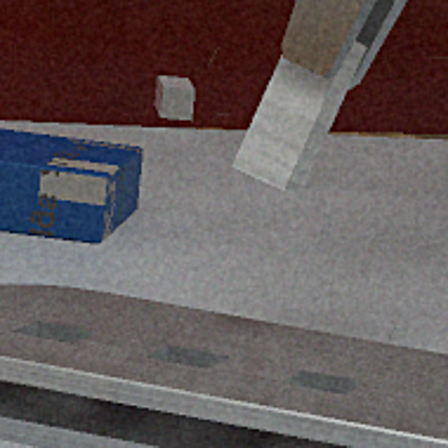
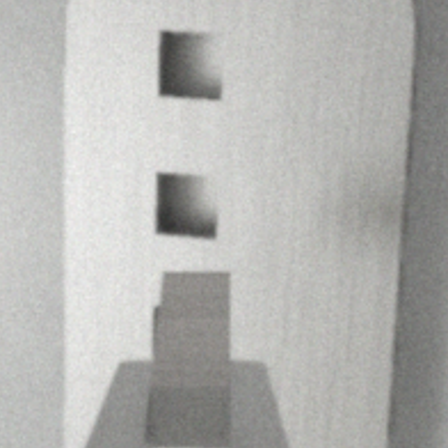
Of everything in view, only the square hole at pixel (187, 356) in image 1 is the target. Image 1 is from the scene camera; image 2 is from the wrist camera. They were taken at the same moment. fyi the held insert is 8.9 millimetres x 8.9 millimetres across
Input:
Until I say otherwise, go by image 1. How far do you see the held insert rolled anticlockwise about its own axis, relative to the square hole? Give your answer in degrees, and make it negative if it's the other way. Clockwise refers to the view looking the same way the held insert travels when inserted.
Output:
0
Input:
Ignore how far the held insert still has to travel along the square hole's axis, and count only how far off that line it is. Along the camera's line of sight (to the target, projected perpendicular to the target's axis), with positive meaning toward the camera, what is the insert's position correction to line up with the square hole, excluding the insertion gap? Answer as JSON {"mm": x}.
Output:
{"mm": 6.0}
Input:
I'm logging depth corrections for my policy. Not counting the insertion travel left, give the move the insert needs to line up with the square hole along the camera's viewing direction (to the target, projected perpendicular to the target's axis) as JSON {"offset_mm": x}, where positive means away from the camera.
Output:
{"offset_mm": -6.0}
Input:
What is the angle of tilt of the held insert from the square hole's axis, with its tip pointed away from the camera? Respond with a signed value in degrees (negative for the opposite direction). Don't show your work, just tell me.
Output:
-7
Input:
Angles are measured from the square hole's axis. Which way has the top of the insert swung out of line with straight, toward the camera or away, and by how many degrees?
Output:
Away from the camera, 7°
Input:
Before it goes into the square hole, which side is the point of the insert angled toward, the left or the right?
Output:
It's angled toward the left.
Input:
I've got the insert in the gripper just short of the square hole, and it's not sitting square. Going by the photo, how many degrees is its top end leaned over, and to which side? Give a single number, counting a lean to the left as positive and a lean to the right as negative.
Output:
-18°
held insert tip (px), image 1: (265, 181)
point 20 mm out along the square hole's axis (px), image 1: (201, 227)
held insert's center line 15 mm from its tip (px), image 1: (306, 91)
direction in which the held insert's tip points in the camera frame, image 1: [-0.42, 0.91, 0.04]
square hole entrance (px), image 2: (186, 205)
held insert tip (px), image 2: (197, 300)
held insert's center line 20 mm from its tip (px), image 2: (192, 391)
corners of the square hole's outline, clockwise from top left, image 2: (155, 171), (219, 176), (217, 240), (154, 235)
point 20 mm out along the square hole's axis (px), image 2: (150, 235)
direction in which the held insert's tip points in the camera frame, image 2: [-0.01, -0.46, 0.89]
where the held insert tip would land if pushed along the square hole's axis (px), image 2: (238, 250)
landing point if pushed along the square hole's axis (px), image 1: (246, 354)
